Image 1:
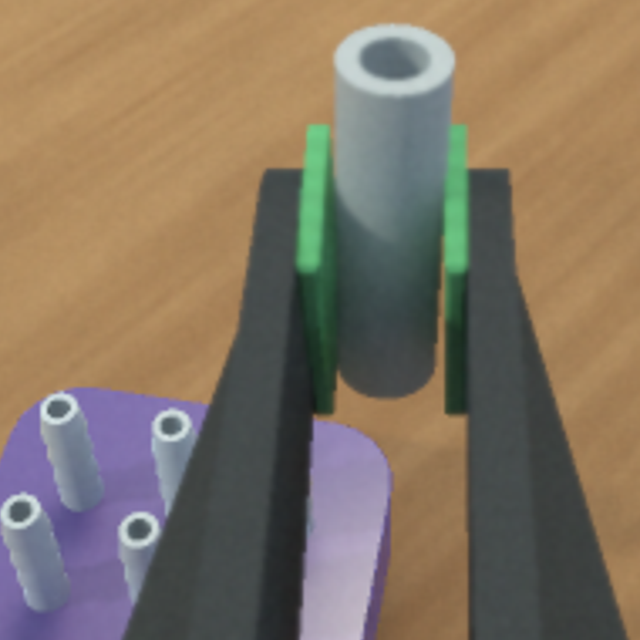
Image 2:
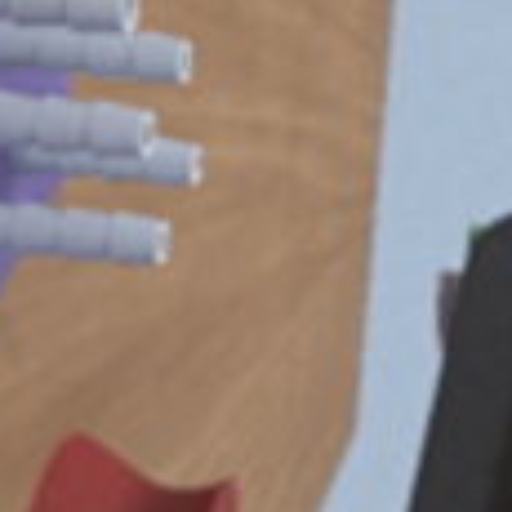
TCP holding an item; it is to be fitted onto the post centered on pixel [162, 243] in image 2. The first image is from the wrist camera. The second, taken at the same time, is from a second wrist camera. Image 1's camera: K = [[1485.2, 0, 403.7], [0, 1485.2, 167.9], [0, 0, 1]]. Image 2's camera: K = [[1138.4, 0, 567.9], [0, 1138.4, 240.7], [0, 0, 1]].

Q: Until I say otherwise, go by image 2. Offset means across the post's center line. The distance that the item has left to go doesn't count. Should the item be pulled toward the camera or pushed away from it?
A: pulled
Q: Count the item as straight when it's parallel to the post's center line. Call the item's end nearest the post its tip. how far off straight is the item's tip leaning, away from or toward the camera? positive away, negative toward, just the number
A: -5°
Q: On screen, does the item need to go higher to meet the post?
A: Yes
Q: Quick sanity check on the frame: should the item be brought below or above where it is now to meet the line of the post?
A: Above
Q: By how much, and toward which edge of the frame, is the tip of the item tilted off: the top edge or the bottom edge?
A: 5° toward the bottom edge
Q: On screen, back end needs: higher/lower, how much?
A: Lower, 5°
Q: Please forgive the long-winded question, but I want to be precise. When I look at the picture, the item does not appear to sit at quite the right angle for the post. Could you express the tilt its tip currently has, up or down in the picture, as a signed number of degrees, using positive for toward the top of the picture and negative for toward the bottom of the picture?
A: -5°
